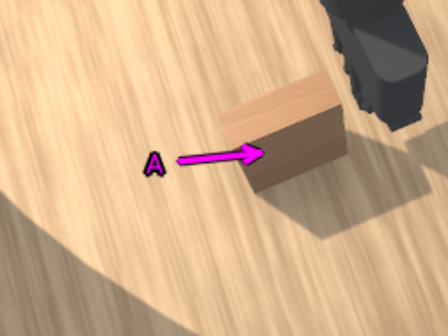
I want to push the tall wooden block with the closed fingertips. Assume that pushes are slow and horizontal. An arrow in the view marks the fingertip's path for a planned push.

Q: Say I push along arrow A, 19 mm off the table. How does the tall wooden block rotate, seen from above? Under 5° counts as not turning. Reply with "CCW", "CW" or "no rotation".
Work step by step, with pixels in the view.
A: The push goes from (180, 161) to (259, 153).
In the view, it goes mostly right.
The center of mass is at (287, 135). Projected to the push's height, it's at (291, 149).
The push's line passes through the center of mass.
Pushing right, through the center of mass, slides it with almost no turn.
Answer: no rotation
